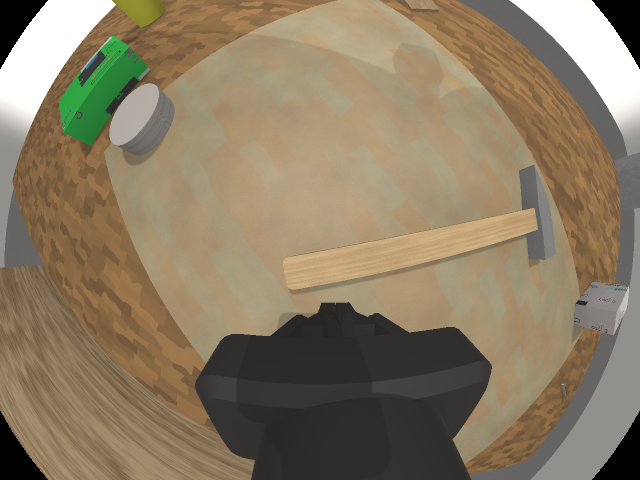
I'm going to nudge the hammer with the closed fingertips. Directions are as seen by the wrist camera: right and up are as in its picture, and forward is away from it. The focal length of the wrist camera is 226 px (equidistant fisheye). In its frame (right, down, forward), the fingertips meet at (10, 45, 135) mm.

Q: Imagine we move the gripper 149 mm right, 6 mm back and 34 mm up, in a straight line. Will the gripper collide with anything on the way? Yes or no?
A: No

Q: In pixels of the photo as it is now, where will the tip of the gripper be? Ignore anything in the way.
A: (520, 254)

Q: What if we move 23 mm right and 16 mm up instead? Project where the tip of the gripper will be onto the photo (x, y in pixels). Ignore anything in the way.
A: (372, 287)
